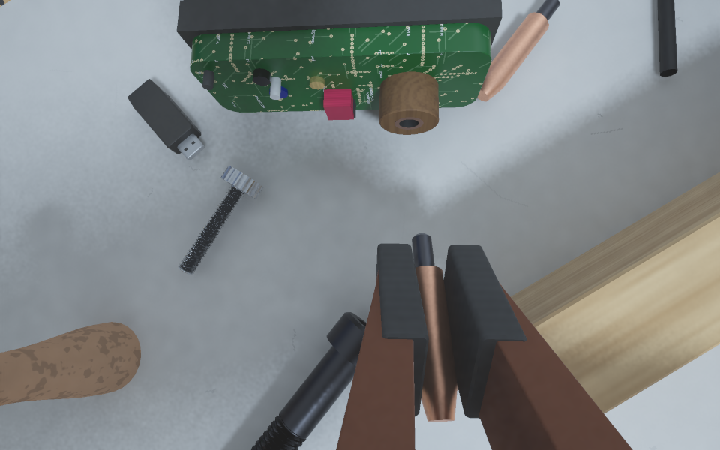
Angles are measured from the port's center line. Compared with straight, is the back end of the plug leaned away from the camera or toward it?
Toward the camera
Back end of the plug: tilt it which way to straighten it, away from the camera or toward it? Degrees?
Away from the camera, 19°
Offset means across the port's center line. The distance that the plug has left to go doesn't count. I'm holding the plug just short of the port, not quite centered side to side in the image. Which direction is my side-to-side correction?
Leftward.
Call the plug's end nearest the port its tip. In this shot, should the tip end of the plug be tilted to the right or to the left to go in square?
It should be tilted to the right.
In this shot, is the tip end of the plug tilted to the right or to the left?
It's tilted to the left.
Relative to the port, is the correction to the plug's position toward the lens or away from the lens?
Away from the lens
